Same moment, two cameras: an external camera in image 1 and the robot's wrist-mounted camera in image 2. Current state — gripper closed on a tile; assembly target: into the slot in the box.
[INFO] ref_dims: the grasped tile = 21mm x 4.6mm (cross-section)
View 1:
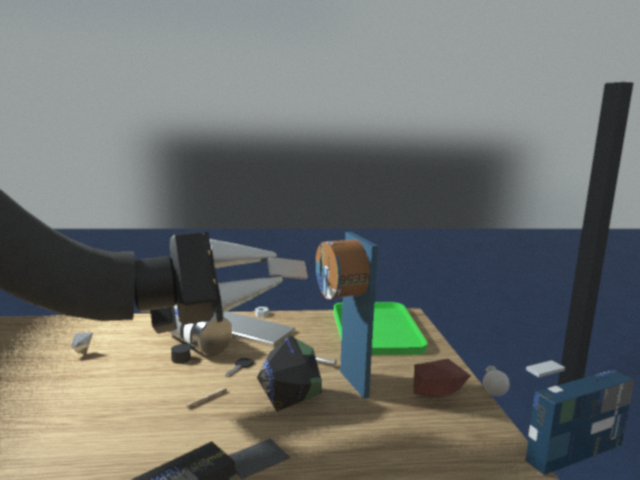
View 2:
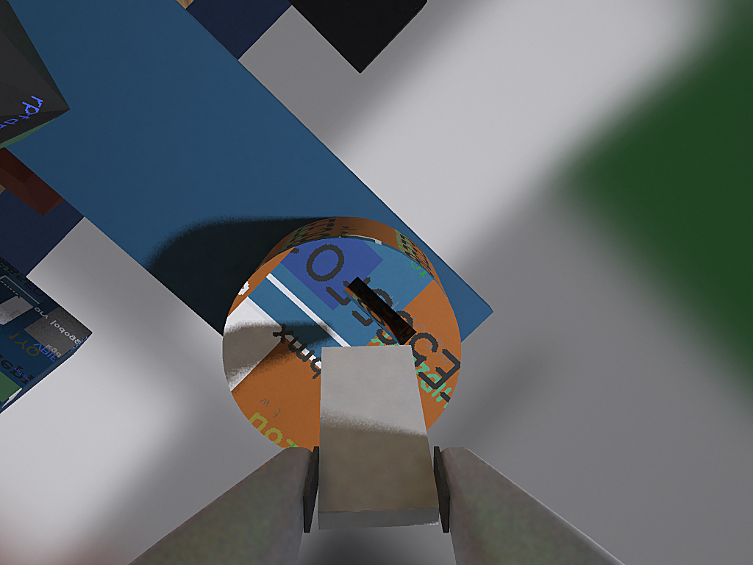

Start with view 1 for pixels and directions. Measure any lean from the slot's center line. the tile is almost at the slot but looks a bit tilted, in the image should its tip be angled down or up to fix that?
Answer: its tip should be angled up.

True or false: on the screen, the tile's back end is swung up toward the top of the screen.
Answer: True

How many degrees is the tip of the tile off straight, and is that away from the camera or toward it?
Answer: 14.0°, away from the camera

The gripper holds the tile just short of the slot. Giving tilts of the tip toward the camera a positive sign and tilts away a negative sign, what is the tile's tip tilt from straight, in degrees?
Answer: -14.0°

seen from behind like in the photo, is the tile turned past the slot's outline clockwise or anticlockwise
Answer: anticlockwise

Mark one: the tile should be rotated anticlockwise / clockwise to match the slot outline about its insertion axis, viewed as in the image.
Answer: clockwise

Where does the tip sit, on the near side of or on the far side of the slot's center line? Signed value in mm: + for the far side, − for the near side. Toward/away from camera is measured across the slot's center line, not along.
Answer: -4.8

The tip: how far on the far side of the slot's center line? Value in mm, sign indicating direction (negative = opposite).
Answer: -4.8
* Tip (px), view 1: [305, 270]
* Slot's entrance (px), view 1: [320, 267]
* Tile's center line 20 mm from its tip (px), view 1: [290, 268]
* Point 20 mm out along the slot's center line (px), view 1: [304, 268]
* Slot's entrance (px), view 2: [379, 312]
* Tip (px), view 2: [366, 353]
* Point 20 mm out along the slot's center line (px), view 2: [381, 336]
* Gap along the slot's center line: 21.6 mm
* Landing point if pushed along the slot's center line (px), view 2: [366, 325]
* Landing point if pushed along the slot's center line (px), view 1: [322, 268]

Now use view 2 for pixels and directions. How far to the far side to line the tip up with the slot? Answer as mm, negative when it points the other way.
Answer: -3.6
